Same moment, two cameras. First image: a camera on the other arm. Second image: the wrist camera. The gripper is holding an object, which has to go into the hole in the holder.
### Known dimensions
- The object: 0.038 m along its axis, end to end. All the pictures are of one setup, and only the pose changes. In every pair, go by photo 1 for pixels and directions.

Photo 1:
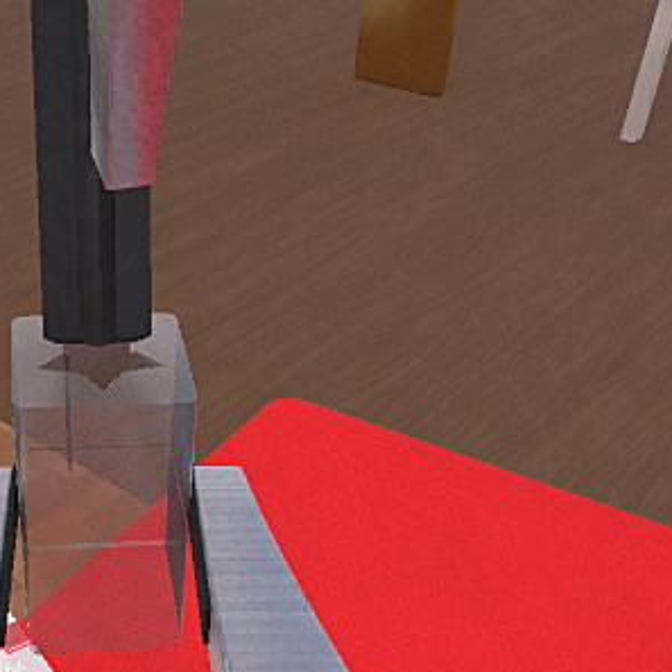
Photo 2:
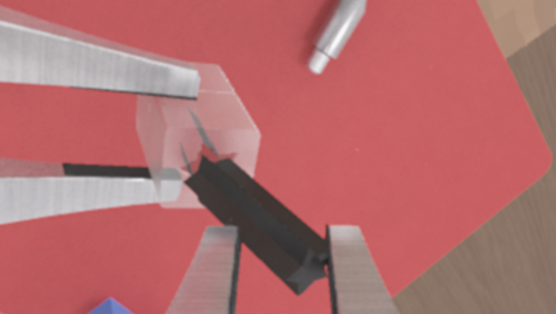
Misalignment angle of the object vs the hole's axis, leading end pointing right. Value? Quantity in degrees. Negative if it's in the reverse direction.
+1
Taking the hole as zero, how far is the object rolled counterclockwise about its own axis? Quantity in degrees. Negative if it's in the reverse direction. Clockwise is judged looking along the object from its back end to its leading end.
+2
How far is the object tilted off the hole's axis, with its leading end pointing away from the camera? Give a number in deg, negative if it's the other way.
-20
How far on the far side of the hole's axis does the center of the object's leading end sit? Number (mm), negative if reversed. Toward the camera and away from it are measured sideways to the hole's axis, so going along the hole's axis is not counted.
-1.7
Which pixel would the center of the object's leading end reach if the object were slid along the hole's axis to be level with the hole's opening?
(96, 364)

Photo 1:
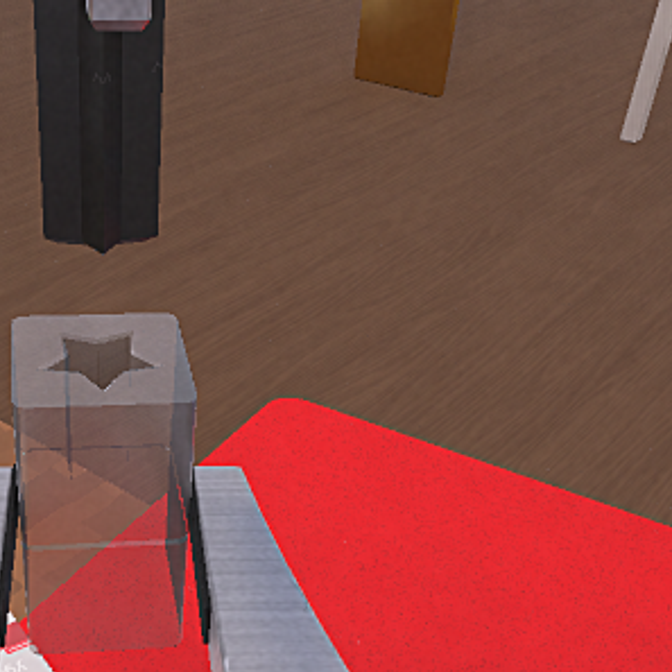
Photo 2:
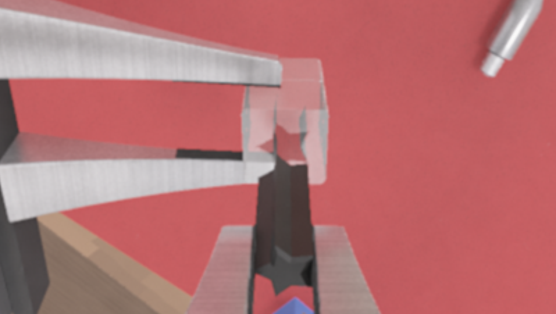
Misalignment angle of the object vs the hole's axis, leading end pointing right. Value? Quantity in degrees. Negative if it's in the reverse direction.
0
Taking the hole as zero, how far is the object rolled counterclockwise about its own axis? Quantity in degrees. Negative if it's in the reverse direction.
0
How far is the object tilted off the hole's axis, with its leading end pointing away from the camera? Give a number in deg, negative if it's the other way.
0
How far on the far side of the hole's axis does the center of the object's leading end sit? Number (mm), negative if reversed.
+0.1
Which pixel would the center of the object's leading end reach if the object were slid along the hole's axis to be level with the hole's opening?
(100, 356)

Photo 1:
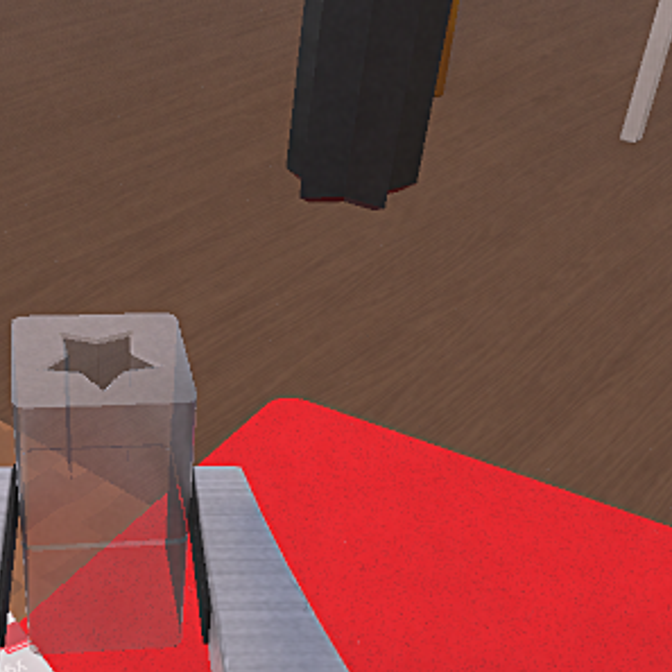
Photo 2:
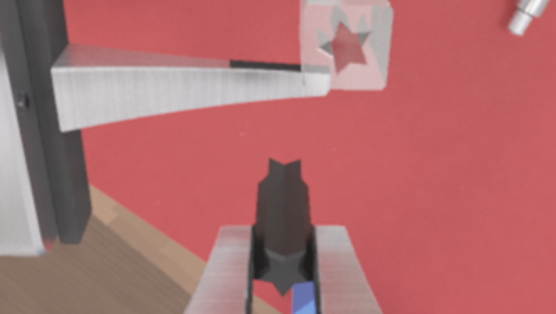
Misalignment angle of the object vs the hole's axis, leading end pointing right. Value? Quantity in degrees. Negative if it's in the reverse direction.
0
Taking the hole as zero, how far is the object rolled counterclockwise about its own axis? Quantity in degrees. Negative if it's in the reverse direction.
+15
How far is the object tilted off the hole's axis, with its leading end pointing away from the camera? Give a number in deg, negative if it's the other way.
0
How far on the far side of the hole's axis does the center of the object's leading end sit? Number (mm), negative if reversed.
-11.4
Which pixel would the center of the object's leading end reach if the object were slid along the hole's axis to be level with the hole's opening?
(312, 423)

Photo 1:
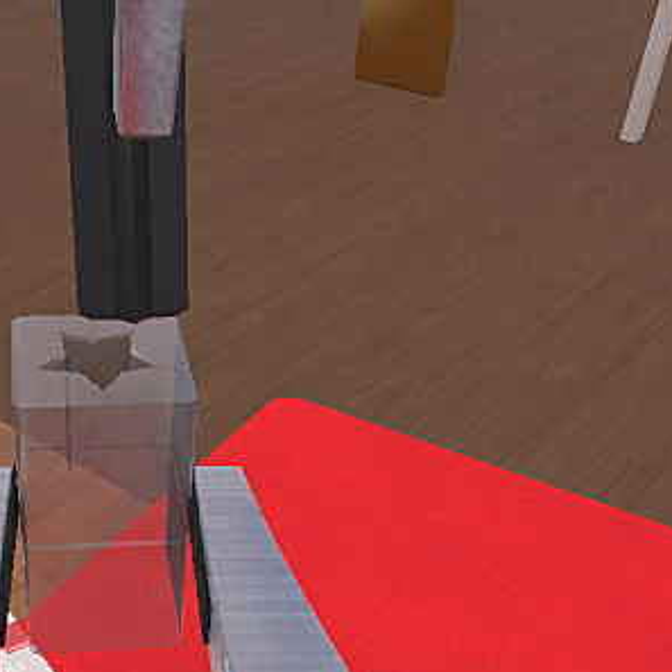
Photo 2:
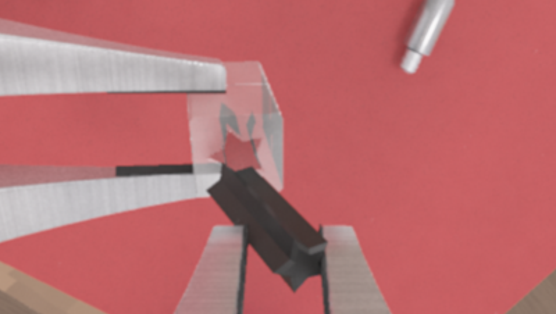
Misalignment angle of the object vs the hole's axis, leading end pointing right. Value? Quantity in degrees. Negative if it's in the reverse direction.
+3
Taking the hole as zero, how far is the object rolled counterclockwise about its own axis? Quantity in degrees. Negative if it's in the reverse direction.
0
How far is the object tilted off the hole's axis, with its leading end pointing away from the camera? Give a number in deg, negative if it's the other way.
-16
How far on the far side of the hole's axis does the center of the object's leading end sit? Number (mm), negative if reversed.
-2.3
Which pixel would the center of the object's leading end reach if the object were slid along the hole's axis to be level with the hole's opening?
(131, 367)
